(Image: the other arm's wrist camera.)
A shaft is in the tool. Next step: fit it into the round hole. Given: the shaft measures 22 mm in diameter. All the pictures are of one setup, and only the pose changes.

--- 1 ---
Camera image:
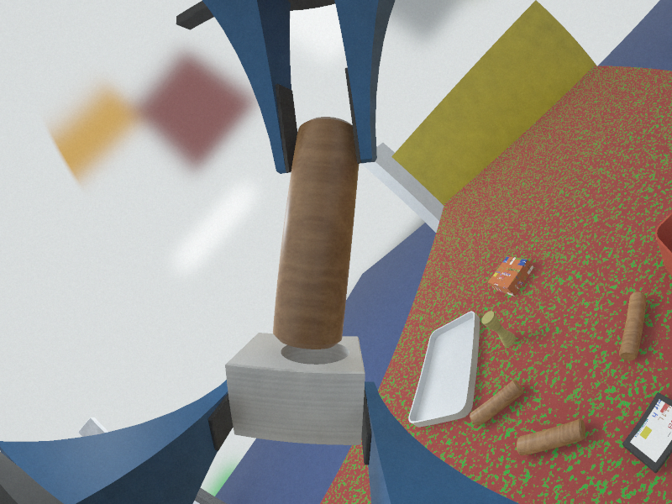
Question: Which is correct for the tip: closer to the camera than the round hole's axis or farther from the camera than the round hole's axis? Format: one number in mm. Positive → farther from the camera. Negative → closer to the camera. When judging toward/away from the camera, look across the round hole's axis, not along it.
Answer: -2.1
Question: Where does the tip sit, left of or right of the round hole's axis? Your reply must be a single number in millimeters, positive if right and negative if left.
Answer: -2.6
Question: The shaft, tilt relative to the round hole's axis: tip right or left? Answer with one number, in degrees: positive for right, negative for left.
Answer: -5.4
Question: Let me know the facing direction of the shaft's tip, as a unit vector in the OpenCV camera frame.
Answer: [-0.10, 0.99, -0.09]
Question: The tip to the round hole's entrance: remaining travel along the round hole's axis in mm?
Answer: 4.2 mm

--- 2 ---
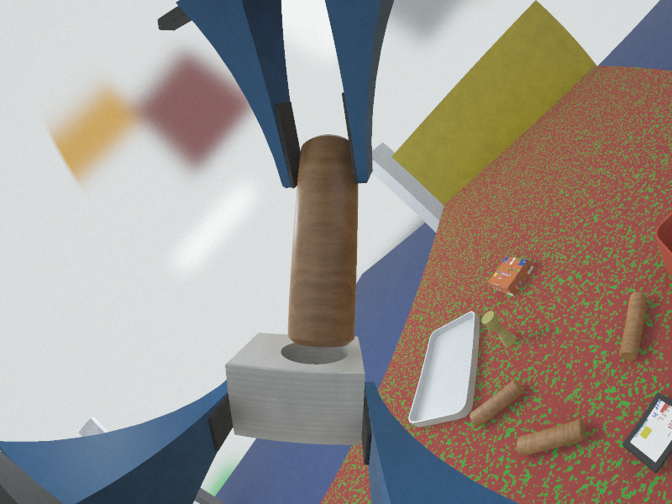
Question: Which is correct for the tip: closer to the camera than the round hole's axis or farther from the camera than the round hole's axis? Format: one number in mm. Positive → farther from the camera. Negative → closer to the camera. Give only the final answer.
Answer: 0.8
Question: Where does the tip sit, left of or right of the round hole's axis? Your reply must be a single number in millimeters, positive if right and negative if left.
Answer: 1.9
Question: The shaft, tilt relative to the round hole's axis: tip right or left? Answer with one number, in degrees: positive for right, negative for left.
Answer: -2.0
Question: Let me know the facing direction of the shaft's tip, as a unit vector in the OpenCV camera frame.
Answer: [-0.04, 0.98, -0.20]
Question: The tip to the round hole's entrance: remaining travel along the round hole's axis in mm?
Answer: 2.6 mm

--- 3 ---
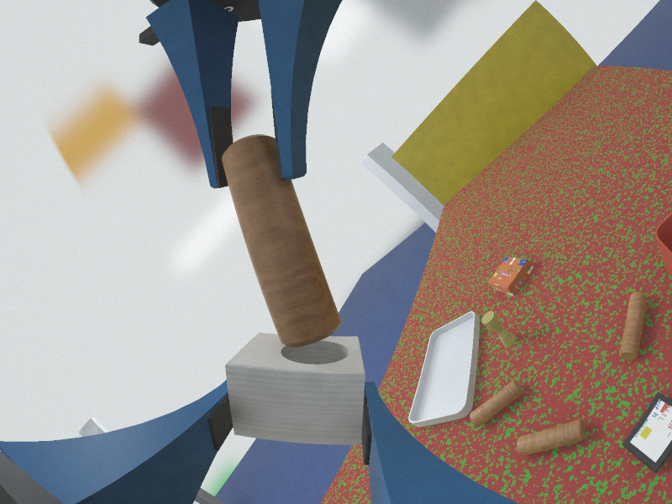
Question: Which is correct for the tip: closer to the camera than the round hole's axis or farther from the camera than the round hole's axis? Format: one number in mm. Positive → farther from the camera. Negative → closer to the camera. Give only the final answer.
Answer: 5.0
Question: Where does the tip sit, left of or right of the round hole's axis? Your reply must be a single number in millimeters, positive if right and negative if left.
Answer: -0.6
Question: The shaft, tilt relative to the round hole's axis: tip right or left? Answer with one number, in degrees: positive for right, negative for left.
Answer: 20.3
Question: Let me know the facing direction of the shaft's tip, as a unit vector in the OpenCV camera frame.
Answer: [0.34, 0.94, -0.03]
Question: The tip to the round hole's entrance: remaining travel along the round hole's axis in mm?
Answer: 3.7 mm

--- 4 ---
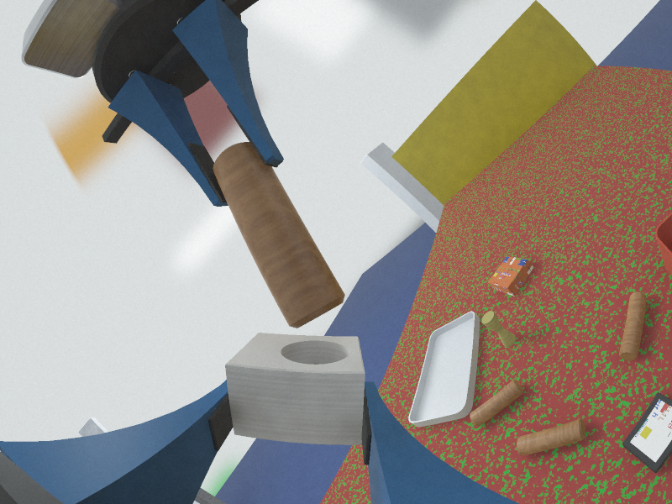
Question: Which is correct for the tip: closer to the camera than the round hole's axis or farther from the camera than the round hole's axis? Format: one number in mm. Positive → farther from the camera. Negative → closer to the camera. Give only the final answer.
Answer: 5.5
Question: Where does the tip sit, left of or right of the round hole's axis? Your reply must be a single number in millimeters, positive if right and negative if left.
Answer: 1.7
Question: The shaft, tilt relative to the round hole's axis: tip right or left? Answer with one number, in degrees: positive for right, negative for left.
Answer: 30.0
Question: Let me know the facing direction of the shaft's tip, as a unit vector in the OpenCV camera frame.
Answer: [0.50, 0.85, -0.18]
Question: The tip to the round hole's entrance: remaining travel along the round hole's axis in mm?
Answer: 10.9 mm

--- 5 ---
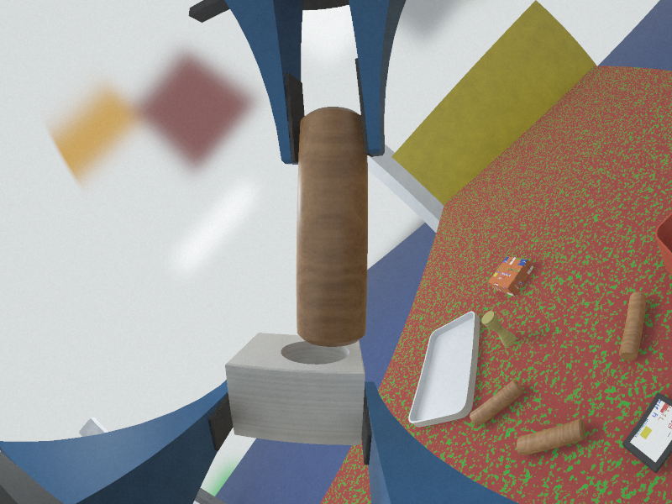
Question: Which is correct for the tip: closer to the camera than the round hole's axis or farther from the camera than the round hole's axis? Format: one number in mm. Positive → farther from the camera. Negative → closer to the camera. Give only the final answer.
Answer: -1.4
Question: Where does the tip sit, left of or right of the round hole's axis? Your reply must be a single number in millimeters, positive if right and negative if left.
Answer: 5.3
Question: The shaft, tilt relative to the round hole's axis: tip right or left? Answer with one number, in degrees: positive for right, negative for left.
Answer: 0.3
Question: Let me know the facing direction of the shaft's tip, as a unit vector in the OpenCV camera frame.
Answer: [-0.01, 1.00, 0.01]
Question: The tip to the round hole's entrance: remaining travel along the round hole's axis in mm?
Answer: 5.4 mm

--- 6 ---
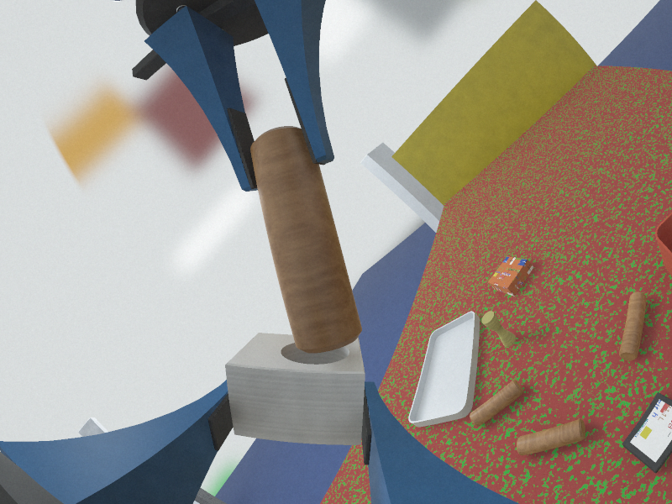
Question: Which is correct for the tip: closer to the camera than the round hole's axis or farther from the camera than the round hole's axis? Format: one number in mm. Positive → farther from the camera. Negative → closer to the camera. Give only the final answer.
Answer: -1.1
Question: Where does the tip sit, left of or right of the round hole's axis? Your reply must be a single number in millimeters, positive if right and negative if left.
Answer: 5.0
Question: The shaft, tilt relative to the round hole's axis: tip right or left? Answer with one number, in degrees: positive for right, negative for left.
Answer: 15.1
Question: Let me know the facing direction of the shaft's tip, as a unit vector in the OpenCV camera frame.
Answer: [0.25, 0.97, -0.08]
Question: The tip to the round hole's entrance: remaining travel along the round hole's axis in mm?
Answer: 3.3 mm

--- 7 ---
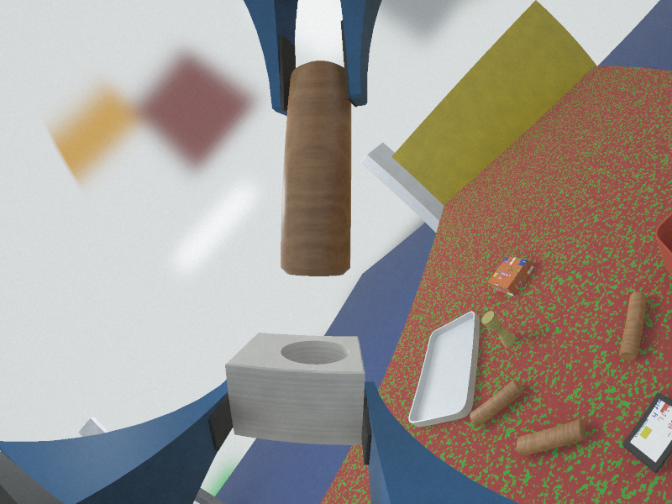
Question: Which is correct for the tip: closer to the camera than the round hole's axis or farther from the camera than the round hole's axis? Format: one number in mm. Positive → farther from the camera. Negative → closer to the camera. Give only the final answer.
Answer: 0.0
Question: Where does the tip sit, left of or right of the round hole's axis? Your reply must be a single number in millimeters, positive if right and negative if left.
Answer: 0.0
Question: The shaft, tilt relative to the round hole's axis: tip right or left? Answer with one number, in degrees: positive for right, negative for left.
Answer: 0.0
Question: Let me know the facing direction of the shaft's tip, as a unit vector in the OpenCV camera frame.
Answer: [-0.01, 1.00, -0.01]
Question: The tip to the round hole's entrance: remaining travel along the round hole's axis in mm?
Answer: 25.8 mm

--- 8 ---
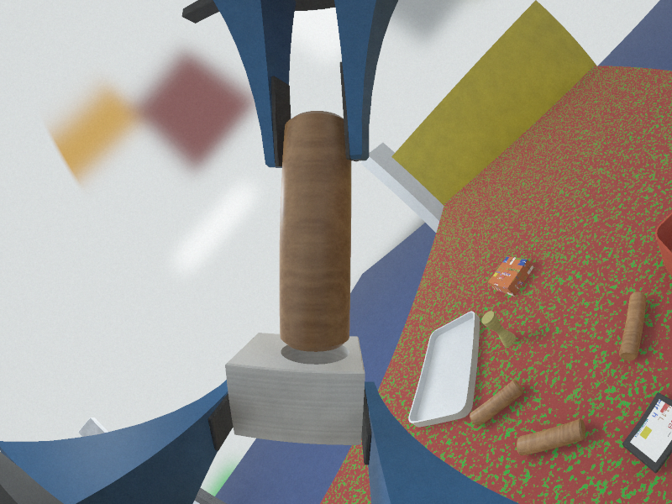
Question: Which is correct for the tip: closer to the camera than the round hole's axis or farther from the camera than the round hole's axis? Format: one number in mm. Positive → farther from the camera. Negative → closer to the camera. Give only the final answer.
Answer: -2.1
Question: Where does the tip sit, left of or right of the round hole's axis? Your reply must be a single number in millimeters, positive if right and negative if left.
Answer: -0.1
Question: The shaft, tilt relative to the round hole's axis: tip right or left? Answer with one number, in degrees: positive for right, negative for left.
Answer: 0.1
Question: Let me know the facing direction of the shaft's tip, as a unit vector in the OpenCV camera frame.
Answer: [-0.01, 1.00, -0.01]
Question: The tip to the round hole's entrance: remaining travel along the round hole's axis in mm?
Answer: 3.9 mm
